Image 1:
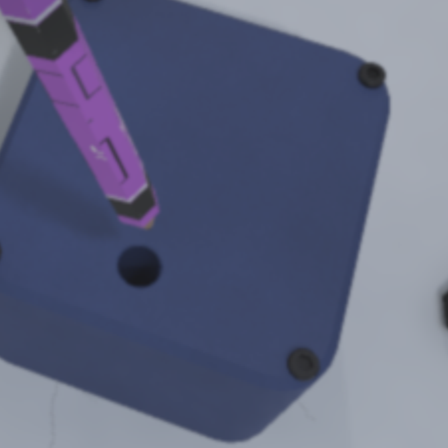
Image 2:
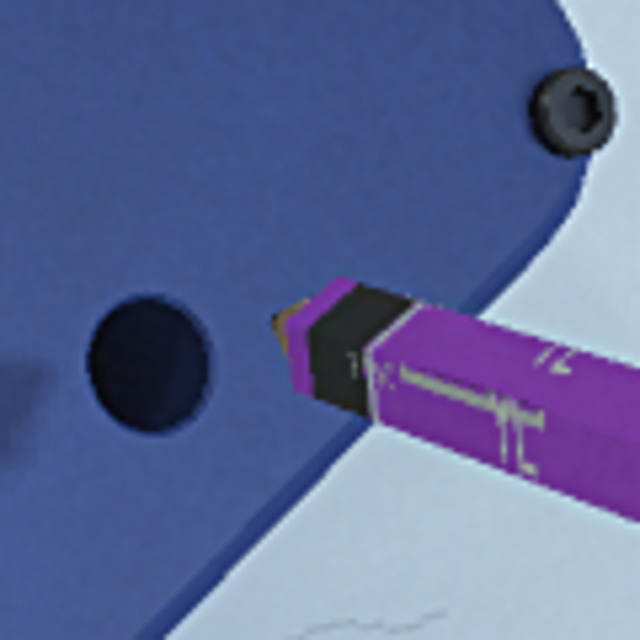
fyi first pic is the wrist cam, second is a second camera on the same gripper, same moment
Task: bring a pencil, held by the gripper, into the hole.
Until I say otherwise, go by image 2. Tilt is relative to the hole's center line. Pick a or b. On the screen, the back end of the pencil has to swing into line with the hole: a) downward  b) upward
b
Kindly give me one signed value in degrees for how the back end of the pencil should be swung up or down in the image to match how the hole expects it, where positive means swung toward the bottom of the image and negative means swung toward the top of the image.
-12°
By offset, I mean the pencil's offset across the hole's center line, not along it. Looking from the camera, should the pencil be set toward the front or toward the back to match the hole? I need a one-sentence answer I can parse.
It should be set toward the back.
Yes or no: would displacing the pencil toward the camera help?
No
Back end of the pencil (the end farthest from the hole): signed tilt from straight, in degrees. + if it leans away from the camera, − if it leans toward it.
-10°
